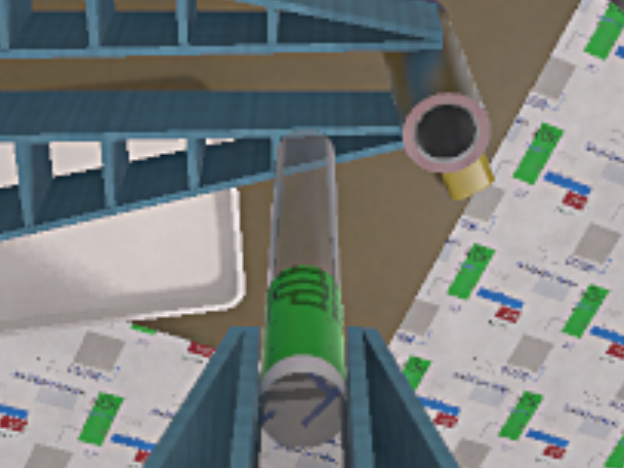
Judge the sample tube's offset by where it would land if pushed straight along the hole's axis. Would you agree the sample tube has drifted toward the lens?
Yes
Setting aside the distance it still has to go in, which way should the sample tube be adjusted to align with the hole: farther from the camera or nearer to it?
Farther
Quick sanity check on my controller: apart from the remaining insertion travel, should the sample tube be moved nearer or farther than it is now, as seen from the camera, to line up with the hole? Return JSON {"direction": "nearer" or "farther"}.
{"direction": "farther"}
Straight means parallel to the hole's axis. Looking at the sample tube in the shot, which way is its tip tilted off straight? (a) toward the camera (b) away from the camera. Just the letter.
b
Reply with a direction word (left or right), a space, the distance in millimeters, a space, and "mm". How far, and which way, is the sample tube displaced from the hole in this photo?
left 23.0 mm
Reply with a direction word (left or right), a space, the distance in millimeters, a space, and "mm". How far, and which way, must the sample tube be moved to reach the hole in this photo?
right 23.0 mm
